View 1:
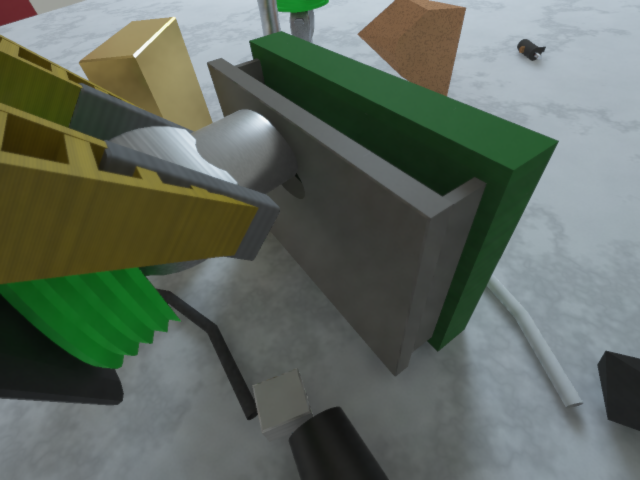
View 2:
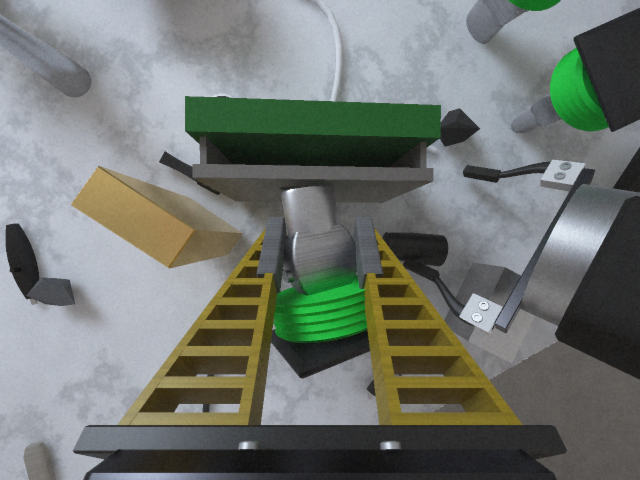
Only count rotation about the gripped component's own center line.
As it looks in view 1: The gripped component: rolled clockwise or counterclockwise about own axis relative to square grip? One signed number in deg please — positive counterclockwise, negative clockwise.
-24.3
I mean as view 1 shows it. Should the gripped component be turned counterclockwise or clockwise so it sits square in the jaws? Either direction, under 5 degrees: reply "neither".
counterclockwise
